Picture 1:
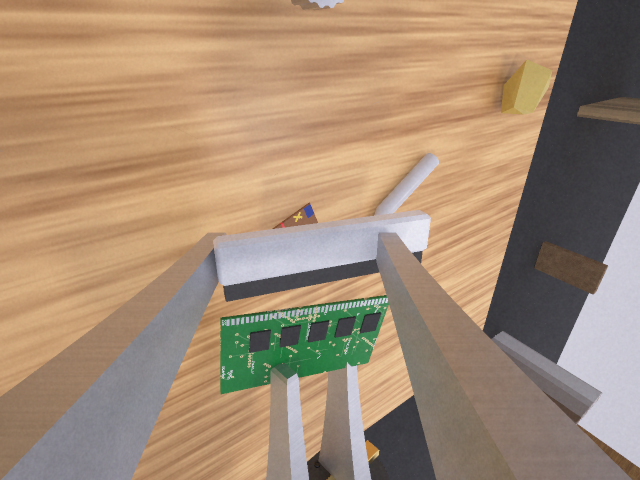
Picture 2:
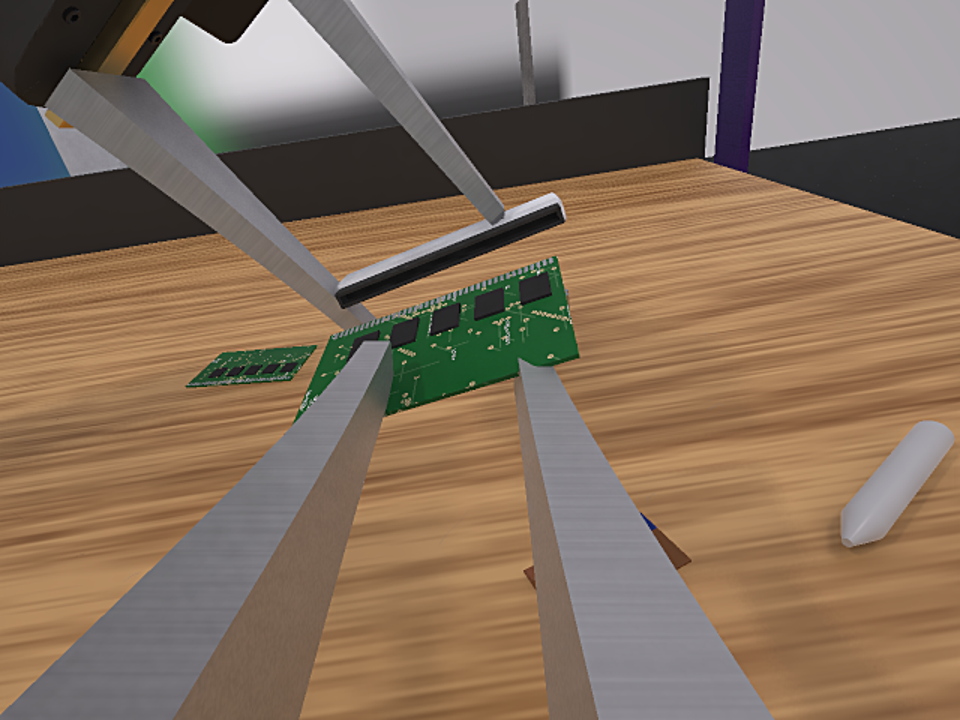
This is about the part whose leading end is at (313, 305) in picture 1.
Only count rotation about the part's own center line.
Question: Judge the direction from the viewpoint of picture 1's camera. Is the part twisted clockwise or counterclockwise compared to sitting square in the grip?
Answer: Clockwise
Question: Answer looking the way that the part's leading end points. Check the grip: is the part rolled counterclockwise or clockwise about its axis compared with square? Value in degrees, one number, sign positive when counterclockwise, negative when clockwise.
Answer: 22
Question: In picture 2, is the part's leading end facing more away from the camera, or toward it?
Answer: Away
